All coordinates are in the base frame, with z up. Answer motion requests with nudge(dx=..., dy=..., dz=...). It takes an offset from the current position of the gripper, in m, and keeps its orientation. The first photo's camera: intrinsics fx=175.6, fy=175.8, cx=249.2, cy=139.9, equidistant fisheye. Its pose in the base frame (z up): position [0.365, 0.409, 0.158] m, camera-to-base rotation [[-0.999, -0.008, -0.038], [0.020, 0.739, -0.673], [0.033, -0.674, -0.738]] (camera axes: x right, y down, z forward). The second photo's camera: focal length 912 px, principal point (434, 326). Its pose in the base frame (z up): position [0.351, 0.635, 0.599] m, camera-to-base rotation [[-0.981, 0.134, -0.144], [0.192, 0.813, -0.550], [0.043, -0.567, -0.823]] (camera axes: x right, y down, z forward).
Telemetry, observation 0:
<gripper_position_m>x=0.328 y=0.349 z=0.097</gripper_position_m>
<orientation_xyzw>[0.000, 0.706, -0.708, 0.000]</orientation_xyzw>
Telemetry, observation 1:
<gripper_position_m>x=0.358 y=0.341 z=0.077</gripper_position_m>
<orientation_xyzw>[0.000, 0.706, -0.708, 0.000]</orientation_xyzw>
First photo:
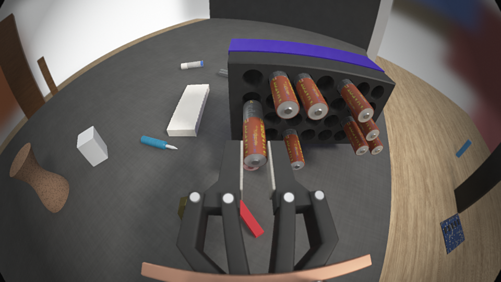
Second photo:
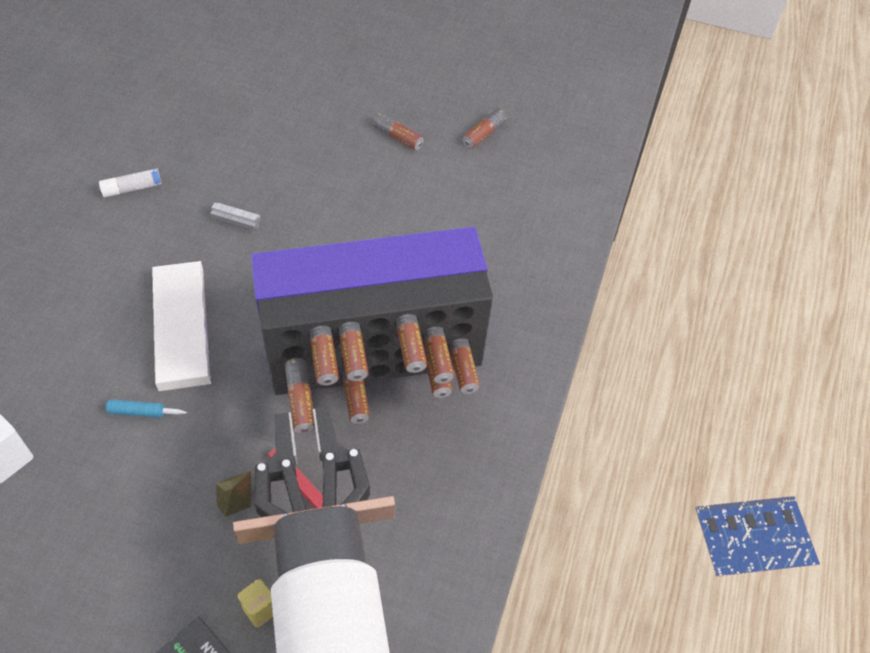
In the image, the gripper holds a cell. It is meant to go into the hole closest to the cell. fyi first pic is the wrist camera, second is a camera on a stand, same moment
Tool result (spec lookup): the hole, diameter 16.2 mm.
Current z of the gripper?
0.077

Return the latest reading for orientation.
[0.000, 0.706, -0.708, 0.000]

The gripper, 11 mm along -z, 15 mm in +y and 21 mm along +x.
nudge(dx=0.021, dy=0.015, dz=-0.011)

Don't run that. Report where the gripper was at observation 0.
x=0.328 y=0.349 z=0.097

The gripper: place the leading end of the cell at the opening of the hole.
nudge(dx=0.000, dy=-0.008, dz=0.001)
